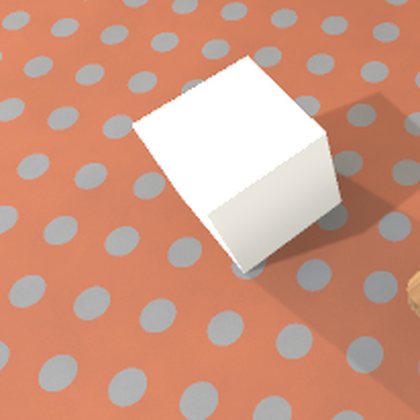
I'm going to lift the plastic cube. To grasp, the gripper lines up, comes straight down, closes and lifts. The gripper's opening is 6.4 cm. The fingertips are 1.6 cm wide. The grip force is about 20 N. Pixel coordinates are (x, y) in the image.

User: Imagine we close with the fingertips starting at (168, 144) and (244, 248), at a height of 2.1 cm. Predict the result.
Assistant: It's held firmly, and lifts cleanly.
